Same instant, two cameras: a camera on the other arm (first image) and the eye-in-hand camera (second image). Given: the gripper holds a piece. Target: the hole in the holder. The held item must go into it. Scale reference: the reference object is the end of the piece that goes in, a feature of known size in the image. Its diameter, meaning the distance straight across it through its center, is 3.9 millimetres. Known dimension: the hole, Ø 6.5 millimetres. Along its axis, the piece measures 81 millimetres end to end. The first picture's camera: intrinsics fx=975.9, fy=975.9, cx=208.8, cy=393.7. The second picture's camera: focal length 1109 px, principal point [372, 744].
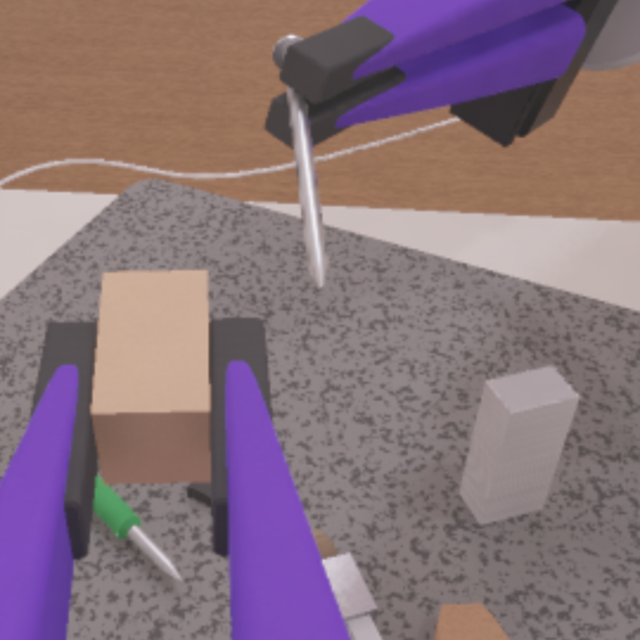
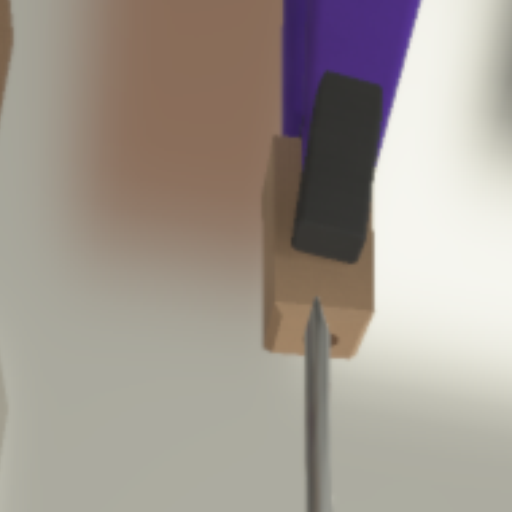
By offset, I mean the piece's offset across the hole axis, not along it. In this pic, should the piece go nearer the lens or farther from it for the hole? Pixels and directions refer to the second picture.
Farther
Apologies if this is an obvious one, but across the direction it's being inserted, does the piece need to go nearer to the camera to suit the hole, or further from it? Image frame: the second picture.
further
